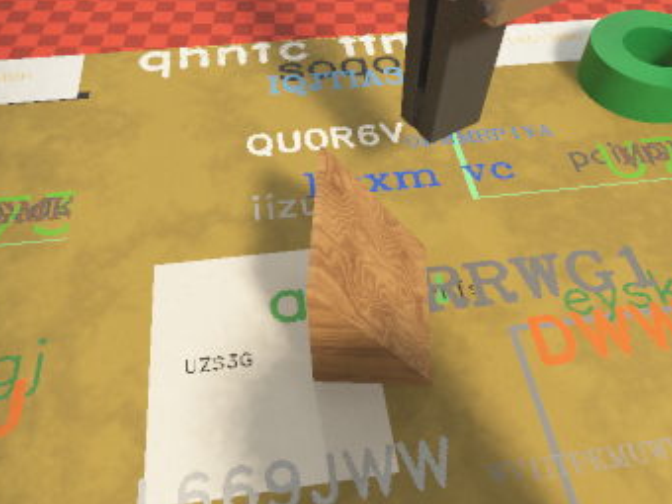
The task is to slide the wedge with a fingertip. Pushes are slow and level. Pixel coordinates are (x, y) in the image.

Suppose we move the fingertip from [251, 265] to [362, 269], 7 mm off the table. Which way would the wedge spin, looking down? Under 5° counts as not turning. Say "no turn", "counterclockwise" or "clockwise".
clockwise
